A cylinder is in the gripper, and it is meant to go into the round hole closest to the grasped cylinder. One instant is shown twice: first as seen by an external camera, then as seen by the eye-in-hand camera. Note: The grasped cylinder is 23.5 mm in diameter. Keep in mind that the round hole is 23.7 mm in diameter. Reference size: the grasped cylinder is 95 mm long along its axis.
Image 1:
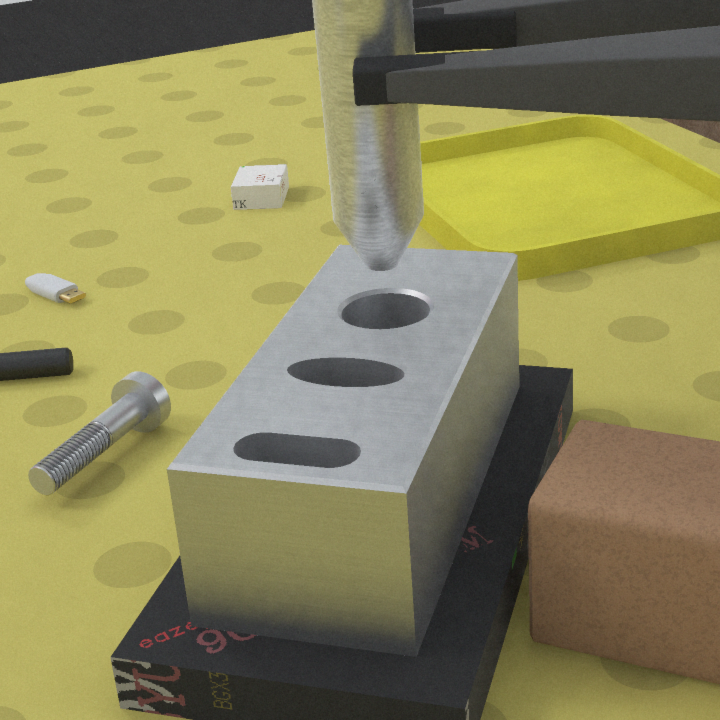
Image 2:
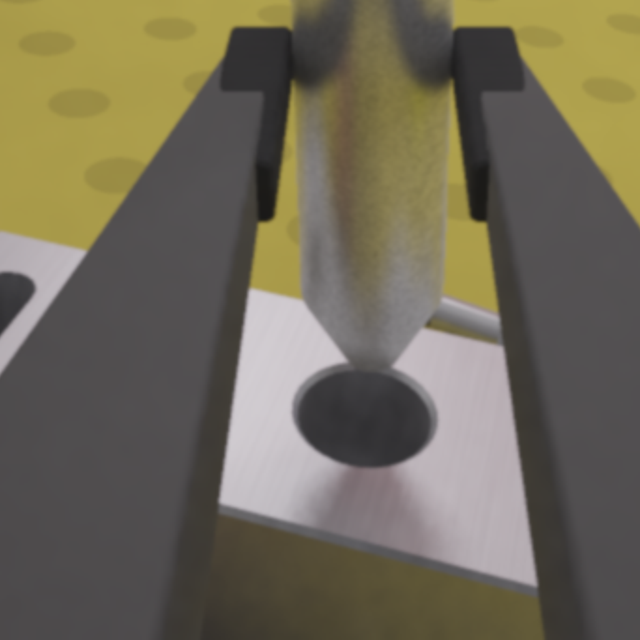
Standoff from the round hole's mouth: 13 mm
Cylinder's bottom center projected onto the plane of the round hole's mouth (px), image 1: (385,307)
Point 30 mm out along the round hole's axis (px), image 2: (381,274)
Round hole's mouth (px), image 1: (385,307)

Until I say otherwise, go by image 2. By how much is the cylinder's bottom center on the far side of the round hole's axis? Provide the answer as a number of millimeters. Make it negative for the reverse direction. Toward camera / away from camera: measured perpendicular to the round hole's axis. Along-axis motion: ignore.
0
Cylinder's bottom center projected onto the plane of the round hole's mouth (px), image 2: (365,411)
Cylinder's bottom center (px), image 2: (372,353)
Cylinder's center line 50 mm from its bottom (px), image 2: (372,95)
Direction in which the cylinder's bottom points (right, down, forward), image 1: [0.07, 0.84, 0.54]
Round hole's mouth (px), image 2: (365,411)
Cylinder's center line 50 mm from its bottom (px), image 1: (368,81)
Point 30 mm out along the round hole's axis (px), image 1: (378,202)
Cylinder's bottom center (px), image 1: (382,262)
